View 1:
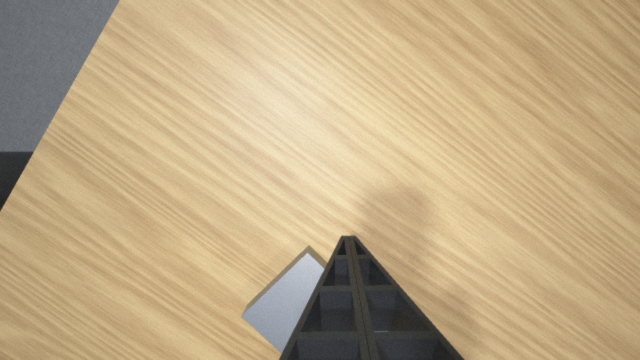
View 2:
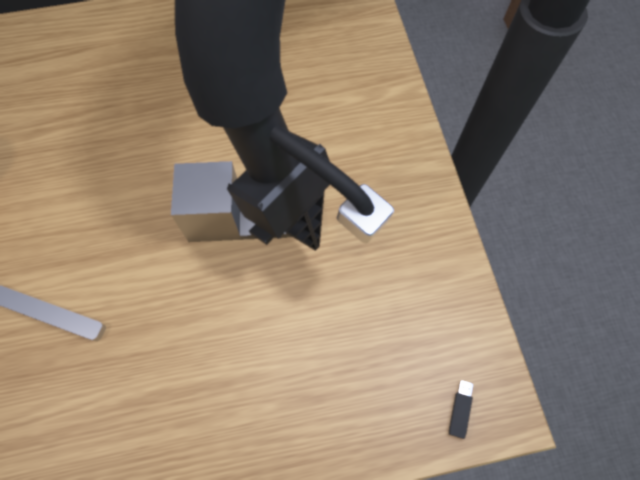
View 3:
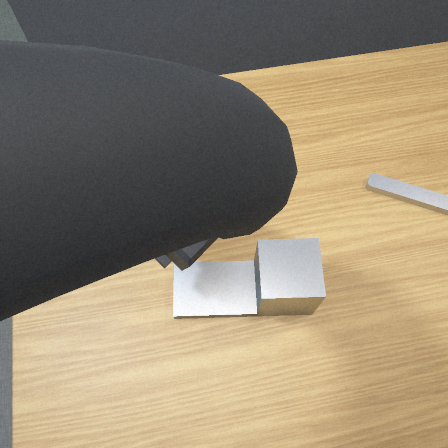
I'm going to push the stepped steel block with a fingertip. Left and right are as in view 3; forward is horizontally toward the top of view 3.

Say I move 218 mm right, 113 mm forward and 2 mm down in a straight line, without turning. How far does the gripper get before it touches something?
All the way
